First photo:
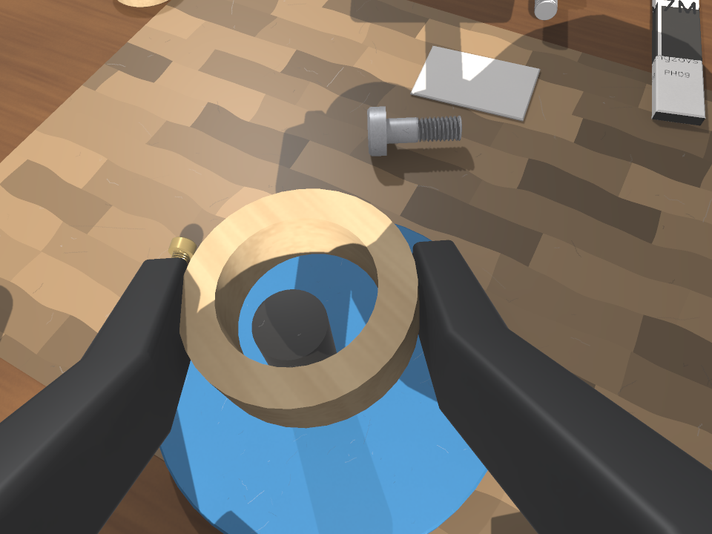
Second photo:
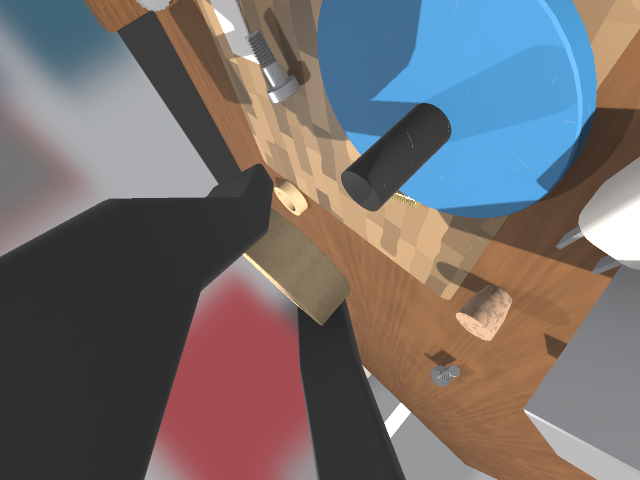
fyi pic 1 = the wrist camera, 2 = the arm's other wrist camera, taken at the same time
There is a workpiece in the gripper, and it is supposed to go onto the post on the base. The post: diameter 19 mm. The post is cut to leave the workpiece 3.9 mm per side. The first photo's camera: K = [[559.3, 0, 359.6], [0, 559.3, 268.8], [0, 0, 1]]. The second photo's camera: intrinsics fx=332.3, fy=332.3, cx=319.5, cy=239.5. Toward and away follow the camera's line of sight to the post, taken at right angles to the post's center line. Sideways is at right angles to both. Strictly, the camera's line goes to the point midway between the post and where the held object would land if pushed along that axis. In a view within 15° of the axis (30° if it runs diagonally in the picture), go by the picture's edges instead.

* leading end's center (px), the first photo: (310, 318)
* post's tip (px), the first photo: (289, 323)
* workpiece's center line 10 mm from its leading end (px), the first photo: (298, 293)
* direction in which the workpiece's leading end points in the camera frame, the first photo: [0.12, 0.48, 0.87]
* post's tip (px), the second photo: (359, 191)
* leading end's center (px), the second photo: (299, 247)
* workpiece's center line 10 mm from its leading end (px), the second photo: (275, 272)
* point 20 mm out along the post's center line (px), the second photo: (321, 227)
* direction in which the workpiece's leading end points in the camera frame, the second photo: [0.66, -0.72, 0.21]
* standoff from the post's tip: 34.0 mm
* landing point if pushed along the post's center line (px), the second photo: (375, 174)
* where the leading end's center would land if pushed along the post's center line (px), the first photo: (329, 377)
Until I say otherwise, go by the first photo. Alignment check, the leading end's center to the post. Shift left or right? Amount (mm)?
4.4 mm left
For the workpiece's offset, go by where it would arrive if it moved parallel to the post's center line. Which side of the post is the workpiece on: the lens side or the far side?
the lens side
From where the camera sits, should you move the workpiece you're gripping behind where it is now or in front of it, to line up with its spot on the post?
Behind
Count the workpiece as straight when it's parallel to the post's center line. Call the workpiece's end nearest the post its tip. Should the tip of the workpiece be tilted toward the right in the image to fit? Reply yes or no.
no
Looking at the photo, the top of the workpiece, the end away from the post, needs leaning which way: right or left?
right
